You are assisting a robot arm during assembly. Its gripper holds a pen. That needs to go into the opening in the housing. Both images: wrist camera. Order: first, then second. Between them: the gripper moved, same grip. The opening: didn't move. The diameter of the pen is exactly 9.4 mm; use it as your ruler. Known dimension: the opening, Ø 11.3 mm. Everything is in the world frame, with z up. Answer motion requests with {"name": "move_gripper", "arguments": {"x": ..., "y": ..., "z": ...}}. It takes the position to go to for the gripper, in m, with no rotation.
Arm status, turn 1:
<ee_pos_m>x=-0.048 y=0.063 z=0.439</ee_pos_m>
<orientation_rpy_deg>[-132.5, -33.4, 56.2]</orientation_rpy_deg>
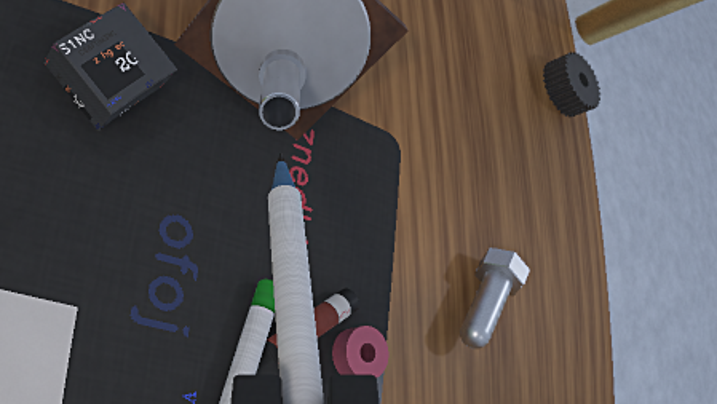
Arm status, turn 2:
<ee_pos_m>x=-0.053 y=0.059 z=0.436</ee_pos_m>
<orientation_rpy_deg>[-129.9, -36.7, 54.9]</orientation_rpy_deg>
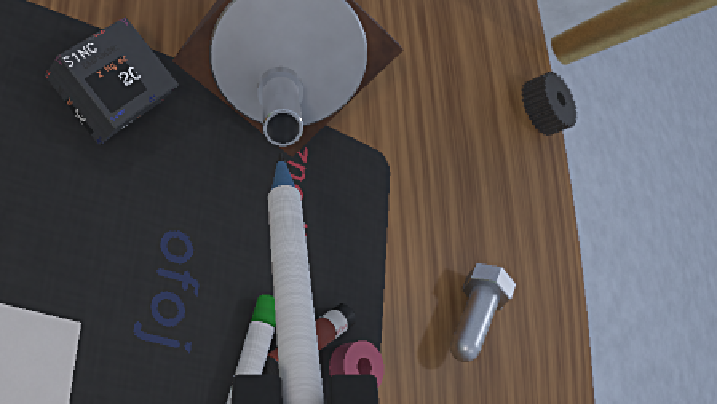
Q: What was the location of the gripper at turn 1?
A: x=-0.048 y=0.063 z=0.439

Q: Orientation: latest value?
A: [-129.9, -36.7, 54.9]
